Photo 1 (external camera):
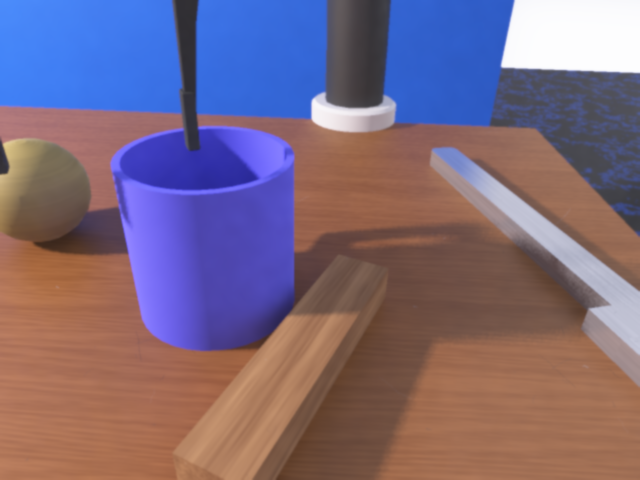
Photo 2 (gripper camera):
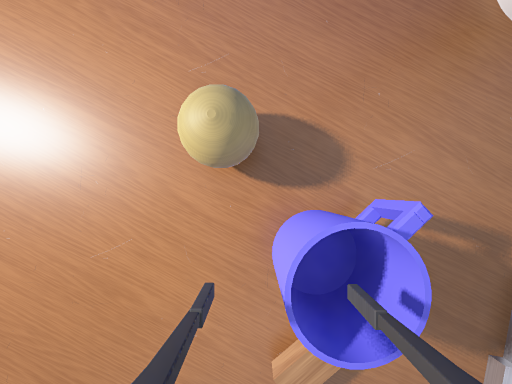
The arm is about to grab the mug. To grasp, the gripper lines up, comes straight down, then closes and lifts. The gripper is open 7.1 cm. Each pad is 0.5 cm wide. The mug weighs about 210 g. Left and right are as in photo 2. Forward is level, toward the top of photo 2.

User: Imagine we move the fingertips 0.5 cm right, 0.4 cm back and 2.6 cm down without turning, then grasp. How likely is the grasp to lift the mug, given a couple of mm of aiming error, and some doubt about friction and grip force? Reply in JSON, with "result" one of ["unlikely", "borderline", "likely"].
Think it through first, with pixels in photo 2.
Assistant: Open fingertips: (229, 278) and (337, 279)
Their height above the table: 5.9 cm
Way in: clear.
The fingers overlap it by 2.3 cm from their tips.
Width at the pads: 0.3 cm
Once gripped, the pads press on it head-on.
Weight: about 210 g
Center of mass: (333, 260), 4.3 cm horizontally from the middle of where it's gripped
The pads can hold that.
Answer: {"result": "likely"}
